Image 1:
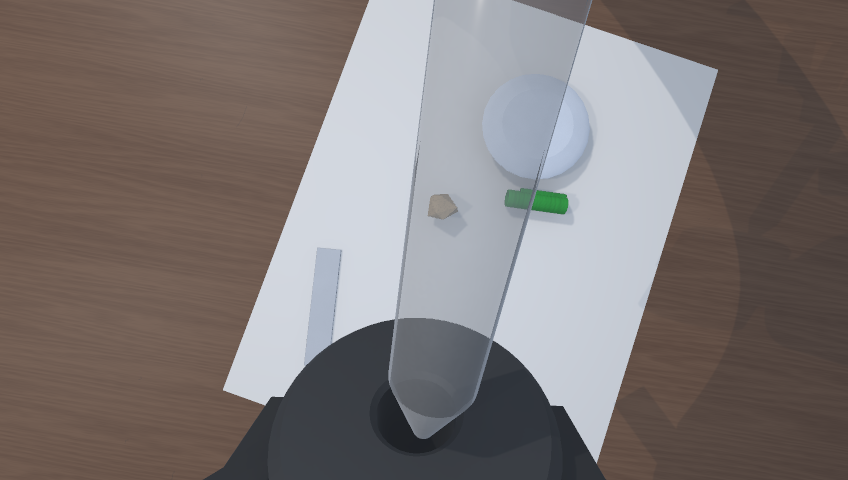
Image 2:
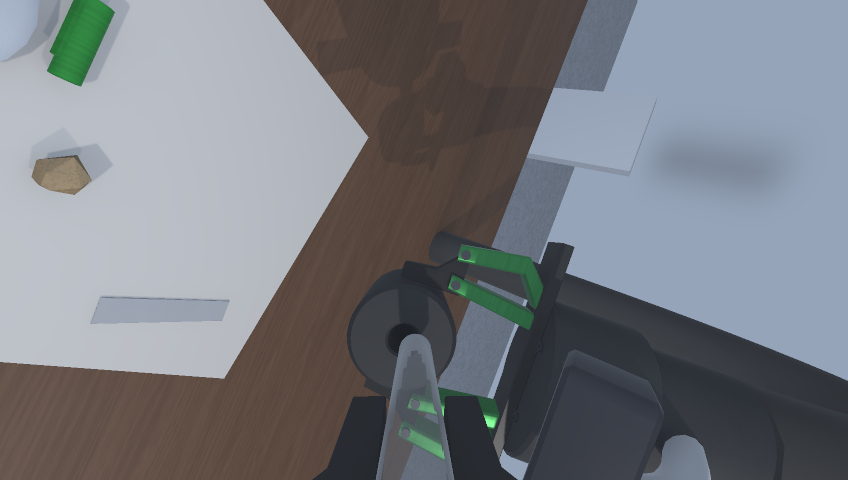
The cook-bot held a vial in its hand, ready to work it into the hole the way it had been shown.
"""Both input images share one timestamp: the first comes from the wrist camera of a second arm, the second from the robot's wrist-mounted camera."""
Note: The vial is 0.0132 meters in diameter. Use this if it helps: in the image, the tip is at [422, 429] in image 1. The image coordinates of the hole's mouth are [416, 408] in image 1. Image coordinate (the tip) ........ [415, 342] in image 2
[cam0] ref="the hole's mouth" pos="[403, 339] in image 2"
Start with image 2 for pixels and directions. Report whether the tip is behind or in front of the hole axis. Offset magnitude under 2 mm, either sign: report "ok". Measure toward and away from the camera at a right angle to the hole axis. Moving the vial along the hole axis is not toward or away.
ok
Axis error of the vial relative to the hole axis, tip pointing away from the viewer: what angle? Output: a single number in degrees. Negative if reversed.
6.1
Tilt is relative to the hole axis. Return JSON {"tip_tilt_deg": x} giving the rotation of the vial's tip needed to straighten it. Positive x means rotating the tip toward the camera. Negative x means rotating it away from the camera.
{"tip_tilt_deg": 6.1}
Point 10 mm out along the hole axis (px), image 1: [418, 368]
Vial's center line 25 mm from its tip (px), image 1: [448, 304]
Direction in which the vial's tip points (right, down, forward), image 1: [-0.13, 0.89, 0.44]
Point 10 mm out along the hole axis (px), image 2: [402, 347]
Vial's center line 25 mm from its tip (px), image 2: [415, 358]
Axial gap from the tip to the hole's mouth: 2.2 mm
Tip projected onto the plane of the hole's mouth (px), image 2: [415, 341]
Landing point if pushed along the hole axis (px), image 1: [422, 437]
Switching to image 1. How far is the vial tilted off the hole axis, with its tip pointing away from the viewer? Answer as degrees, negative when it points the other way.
-1.8
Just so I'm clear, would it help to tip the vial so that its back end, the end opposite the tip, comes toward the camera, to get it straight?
Yes
